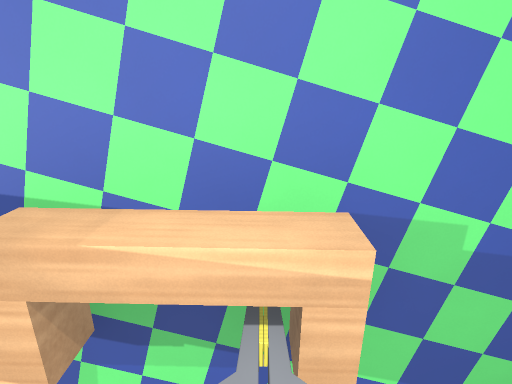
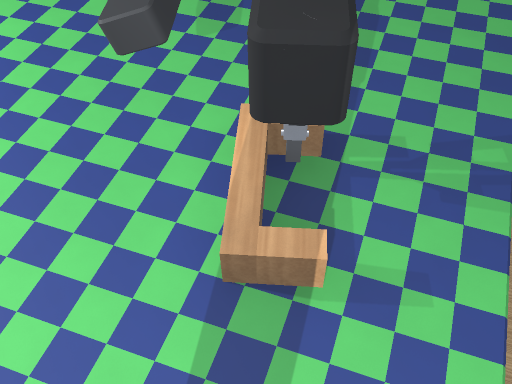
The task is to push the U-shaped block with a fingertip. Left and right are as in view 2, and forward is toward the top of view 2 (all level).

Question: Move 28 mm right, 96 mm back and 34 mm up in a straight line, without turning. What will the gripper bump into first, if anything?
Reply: Nothing
